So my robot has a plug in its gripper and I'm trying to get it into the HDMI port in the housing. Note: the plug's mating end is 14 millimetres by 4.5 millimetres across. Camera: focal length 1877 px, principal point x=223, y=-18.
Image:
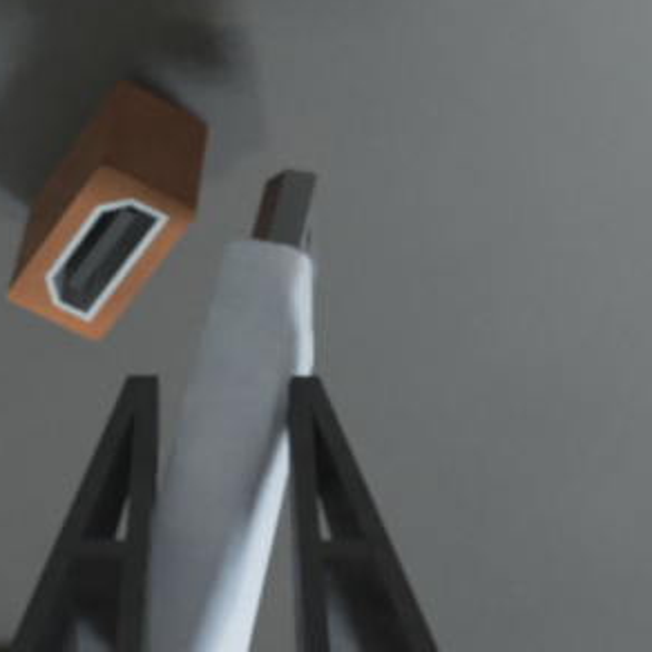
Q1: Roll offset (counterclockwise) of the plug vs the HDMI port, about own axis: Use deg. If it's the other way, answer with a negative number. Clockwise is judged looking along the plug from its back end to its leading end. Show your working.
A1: Across its leading end, its midline runs from x=267, y=213 to x=318, y=221
Matched to the HDMI port, that would run from x=271, y=206 to x=314, y=228
So it's rolled about 31° counterclockwise
So: 31
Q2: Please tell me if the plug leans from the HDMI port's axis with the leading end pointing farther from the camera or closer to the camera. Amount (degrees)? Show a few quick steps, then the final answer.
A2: Leading end at x=293, y=217
30 mm back along its center line: x=215, y=527
If it were straight, that would be at x=271, y=481
The difference has a component of 65.8 px farther from the camera
At about 9.06 px/mm, that's 65.8 / 9.06 = 7.3 mm
Its back end leans asin(7.3 / 30) = 14° that way, so its leading end points closer to the camera
So: Closer, 14°
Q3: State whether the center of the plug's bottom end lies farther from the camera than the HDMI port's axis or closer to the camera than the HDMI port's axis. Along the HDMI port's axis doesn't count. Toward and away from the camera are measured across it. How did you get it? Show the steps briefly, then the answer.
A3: Leading end at x=293, y=217, HDMI port at x=99, y=256
Gap along the axis ≈ 4.2 mm
Pushed straight in, it lands at x=295, y=186
Its miss has a component of 97.2 px closer to the camera
Scale that way ≈ 8.39 px/mm
Offset = 97.2 / 8.39 = 11.6 mm
So: Closer
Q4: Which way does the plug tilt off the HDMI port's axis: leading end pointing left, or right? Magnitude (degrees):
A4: Right, 7°
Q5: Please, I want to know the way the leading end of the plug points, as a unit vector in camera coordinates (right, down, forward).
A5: [0.22, -0.71, 0.67]
